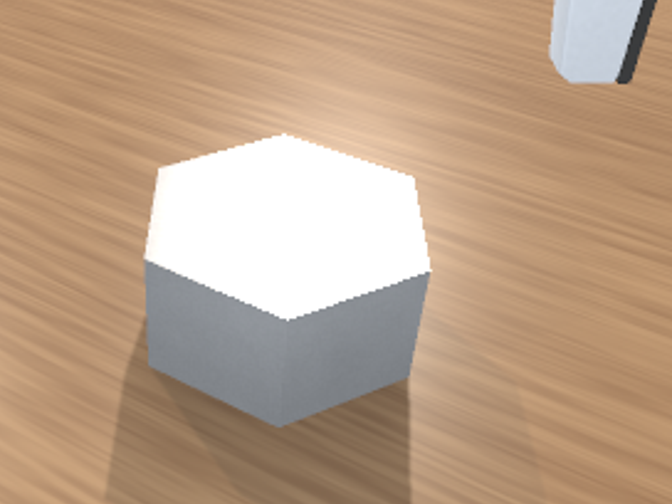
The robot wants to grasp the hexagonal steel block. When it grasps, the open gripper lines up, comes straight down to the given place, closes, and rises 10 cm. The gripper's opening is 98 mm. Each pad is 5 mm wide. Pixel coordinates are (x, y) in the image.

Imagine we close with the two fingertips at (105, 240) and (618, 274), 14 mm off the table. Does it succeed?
Yes
